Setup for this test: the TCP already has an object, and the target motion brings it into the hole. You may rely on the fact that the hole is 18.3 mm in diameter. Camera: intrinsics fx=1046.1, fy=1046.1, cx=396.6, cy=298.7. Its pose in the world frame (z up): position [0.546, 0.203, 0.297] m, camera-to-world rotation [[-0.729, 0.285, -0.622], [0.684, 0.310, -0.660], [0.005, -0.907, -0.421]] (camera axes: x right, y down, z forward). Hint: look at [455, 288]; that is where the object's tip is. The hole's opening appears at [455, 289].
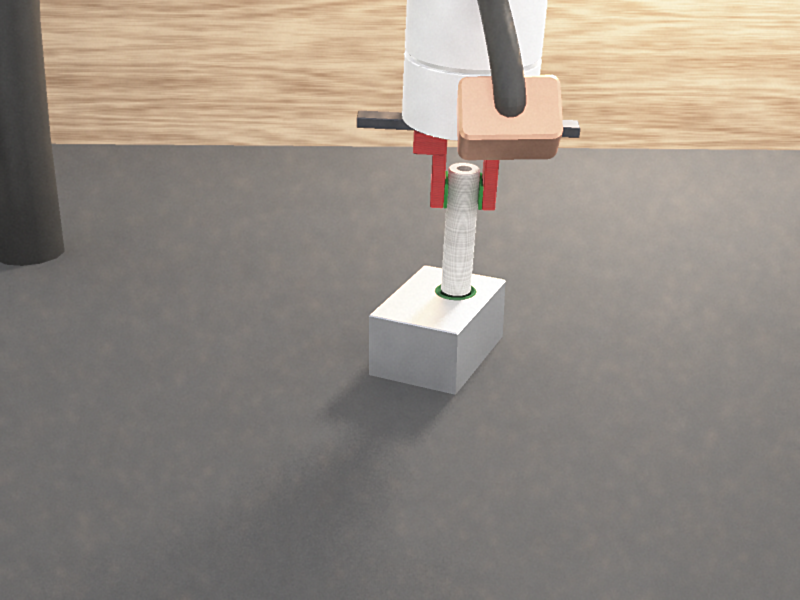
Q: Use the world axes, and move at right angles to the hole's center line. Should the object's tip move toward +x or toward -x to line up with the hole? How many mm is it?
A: +x, 0.1 mm
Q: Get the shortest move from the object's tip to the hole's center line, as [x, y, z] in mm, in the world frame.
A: [0.1, 0.1, 0.0]
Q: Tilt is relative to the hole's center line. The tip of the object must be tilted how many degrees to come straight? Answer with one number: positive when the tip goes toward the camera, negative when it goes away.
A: +4°
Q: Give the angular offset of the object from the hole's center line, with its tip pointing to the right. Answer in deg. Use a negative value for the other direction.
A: -2
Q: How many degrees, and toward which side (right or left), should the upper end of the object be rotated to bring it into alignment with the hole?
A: 2° to the left
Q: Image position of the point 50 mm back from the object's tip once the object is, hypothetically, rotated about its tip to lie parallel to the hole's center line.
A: [458, 209]
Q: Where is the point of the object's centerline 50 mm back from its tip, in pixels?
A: [461, 211]
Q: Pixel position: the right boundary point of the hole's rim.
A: [471, 290]
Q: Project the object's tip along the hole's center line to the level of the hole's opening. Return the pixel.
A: [455, 289]
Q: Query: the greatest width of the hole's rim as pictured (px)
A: 31 px
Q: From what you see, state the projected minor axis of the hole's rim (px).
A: 13 px
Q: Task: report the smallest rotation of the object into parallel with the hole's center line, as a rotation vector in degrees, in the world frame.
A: [4, -1, 0]
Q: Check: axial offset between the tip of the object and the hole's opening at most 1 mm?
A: yes
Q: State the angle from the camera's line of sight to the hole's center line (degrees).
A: 66 degrees
